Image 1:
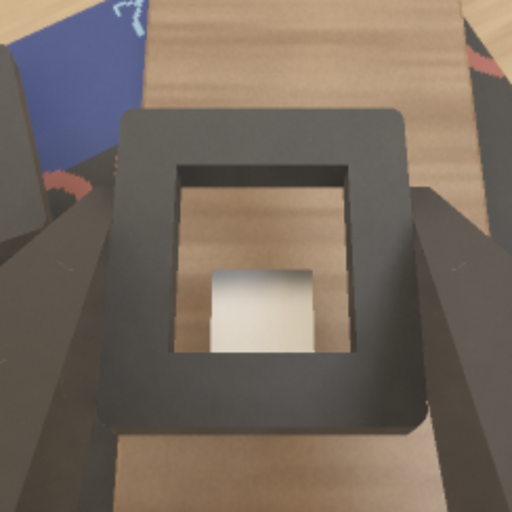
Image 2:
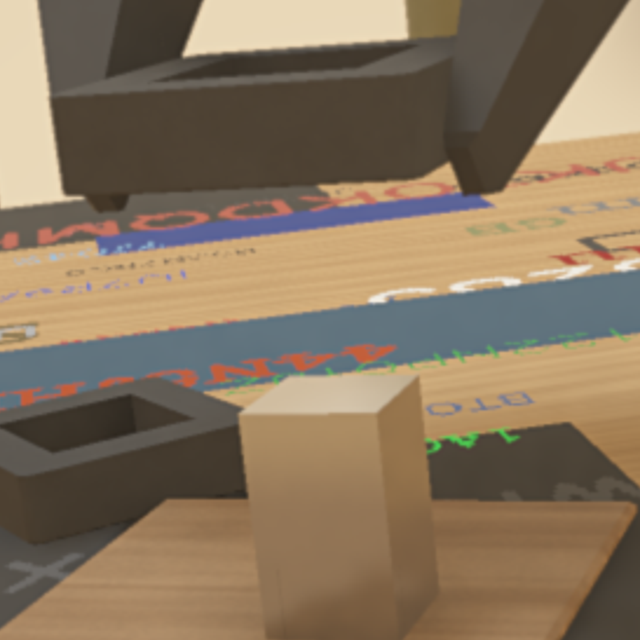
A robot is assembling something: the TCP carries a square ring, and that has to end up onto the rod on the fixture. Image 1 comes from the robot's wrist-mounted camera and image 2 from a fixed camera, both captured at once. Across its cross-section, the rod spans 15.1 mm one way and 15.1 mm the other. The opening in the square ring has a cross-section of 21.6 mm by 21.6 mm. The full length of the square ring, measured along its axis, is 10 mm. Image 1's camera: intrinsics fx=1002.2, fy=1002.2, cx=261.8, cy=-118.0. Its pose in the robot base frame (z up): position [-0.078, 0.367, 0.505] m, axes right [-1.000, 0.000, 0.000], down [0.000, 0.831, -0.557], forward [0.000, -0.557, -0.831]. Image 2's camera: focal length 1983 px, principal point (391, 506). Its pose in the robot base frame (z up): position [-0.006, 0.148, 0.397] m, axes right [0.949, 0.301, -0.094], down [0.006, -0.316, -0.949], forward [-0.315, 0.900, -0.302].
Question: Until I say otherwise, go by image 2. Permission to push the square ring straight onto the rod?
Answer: Yes. It's lined up and straight, so push it straight on.
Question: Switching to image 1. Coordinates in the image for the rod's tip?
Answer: (262, 323)
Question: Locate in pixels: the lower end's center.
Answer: (262, 272)
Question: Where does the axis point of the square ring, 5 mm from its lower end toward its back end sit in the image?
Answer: (262, 263)
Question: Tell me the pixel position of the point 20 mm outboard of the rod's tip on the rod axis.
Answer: (262, 294)
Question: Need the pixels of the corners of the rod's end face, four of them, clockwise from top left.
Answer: (212, 270), (312, 270), (315, 380), (209, 380)
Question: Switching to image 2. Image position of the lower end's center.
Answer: (299, 158)
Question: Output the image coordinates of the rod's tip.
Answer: (330, 393)
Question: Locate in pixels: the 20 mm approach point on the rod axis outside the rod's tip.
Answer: (310, 205)
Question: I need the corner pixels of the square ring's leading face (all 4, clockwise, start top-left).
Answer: (55, 198), (203, 140), (519, 122), (420, 181)
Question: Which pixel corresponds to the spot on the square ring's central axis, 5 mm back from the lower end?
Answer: (294, 108)
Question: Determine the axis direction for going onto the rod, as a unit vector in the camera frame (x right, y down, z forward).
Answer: [0.09, 0.95, 0.30]
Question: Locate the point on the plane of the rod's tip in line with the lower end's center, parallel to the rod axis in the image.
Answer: (325, 397)
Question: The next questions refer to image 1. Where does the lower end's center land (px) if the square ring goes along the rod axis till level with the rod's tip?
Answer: (262, 312)
